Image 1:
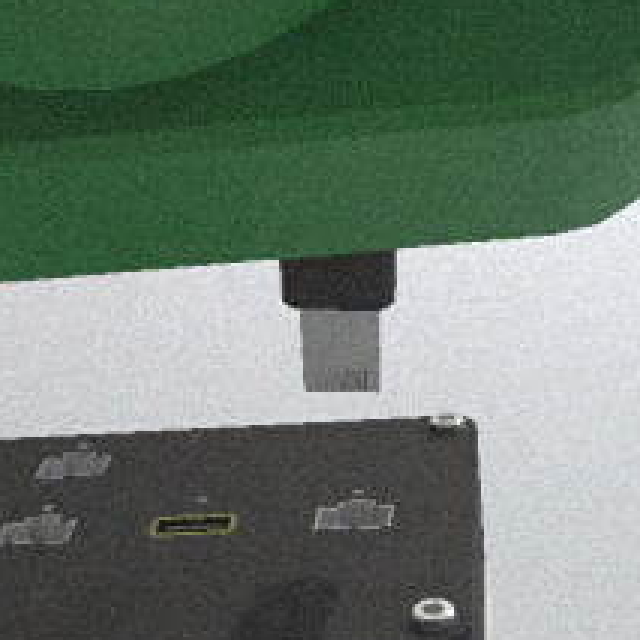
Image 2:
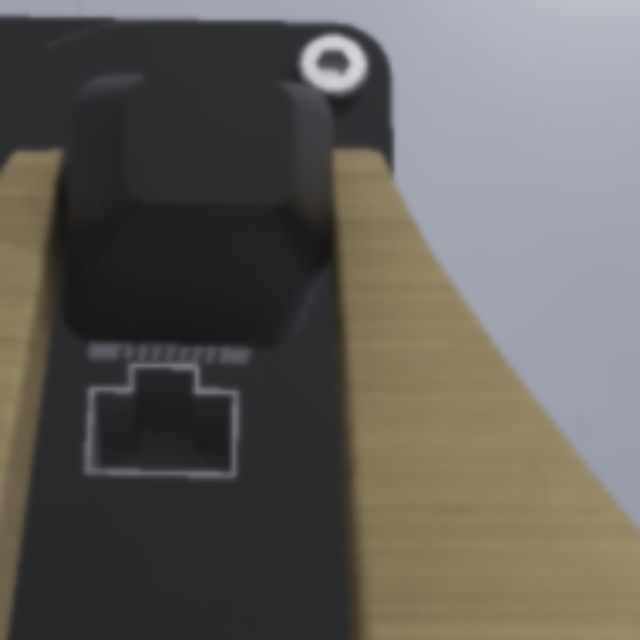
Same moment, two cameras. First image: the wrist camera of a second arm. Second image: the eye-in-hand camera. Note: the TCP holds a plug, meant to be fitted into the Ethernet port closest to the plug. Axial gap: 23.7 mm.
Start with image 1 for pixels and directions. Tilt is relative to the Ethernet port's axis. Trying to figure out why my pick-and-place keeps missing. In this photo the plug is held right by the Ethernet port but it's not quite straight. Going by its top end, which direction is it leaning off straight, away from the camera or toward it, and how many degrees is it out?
Toward the camera, 8°

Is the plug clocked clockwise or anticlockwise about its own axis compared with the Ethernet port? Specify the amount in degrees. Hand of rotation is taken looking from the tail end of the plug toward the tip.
anticlockwise, 1°

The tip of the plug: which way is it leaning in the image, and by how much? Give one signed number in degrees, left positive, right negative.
4°

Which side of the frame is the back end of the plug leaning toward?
Right

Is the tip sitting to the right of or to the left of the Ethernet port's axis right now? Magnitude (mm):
right, 1.0 mm

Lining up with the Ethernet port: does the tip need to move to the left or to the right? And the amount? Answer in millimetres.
left, 1.0 mm
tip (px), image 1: (343, 382)
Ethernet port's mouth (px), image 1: (353, 517)
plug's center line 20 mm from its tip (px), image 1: (339, 259)
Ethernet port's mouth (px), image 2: (162, 431)
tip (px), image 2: (168, 317)
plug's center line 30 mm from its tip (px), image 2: (199, 185)
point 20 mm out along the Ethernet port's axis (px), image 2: (156, 338)
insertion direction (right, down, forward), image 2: [-0.01, 0.55, 0.83]
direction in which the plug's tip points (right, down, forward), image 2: [-0.09, 0.45, 0.89]
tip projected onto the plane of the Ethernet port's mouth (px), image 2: (173, 430)
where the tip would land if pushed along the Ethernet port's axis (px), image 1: (359, 517)

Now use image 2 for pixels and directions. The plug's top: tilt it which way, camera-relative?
Away from the camera.

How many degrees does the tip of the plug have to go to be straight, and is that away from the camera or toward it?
7°, toward the camera
